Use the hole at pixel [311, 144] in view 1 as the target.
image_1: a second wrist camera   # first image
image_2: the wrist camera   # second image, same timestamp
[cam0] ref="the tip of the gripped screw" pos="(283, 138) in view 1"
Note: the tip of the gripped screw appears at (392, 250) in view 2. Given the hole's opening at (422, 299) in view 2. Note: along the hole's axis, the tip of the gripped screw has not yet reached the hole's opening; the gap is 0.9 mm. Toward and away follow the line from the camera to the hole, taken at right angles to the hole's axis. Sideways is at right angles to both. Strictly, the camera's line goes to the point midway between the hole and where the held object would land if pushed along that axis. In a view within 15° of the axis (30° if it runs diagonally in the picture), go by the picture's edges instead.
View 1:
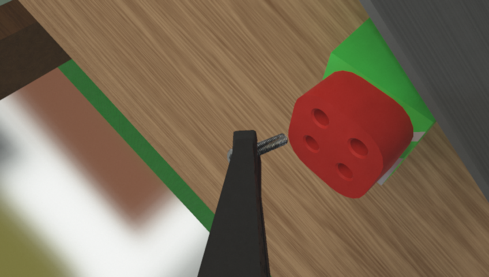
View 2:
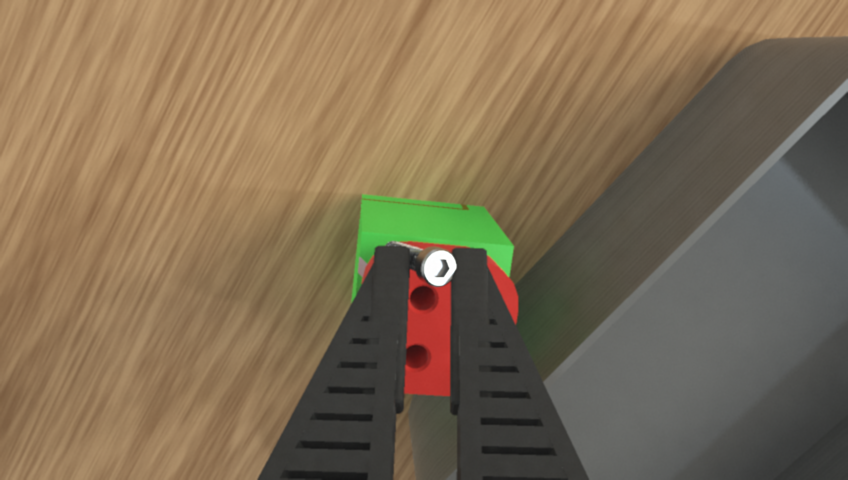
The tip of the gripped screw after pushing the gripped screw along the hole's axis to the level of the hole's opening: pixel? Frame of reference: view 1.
(285, 137)
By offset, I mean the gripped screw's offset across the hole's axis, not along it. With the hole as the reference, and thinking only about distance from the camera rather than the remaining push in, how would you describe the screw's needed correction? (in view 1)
Closer to the camera
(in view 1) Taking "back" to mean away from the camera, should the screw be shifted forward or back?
forward
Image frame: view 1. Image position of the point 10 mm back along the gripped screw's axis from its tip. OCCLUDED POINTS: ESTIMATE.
(265, 146)
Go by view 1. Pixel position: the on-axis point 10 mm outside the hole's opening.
(292, 159)
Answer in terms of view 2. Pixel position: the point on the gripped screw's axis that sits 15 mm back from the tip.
(418, 260)
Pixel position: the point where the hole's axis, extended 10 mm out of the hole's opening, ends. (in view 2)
(427, 312)
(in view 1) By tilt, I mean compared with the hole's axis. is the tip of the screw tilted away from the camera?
yes
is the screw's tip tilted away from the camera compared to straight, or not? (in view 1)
yes
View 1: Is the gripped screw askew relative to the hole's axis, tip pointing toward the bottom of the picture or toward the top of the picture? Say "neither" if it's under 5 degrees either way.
down
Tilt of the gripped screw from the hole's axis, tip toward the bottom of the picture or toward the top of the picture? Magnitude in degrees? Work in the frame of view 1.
down, 11 degrees
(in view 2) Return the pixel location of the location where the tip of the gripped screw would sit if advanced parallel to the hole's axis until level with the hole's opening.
(392, 250)
